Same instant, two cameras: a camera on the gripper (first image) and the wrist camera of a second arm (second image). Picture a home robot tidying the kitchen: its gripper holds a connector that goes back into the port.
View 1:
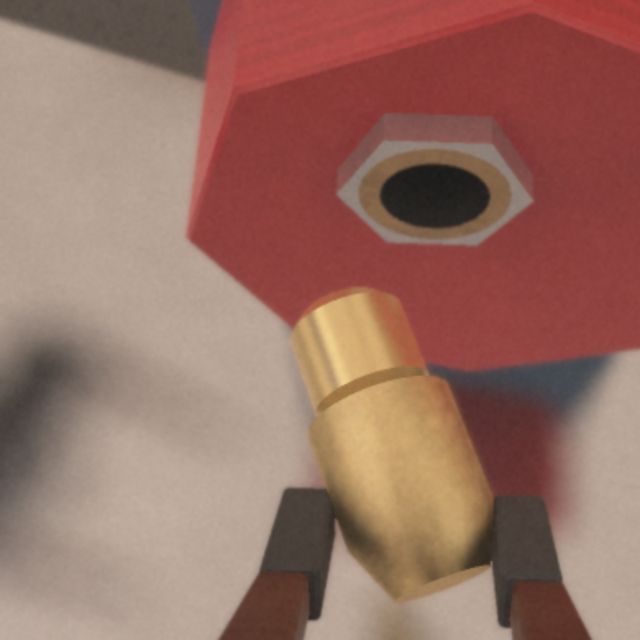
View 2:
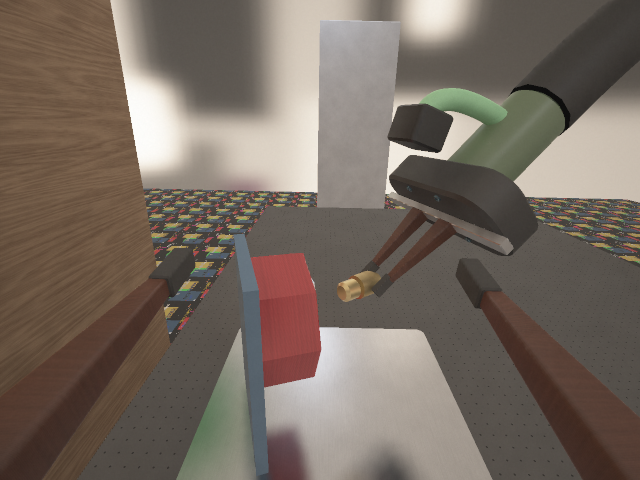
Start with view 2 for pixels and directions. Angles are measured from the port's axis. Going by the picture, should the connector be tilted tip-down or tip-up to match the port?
tip-up
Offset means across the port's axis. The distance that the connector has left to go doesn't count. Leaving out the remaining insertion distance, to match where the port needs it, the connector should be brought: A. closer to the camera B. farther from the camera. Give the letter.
B
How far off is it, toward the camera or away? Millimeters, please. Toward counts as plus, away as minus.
+11 mm
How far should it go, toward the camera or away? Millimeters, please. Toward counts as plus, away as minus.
-11 mm
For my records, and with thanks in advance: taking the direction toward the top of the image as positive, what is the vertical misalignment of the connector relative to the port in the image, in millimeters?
-3 mm
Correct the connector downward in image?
No
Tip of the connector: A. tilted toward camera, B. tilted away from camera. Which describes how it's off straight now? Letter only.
A
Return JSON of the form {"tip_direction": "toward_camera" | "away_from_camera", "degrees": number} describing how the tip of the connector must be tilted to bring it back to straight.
{"tip_direction": "away_from_camera", "degrees": 19}
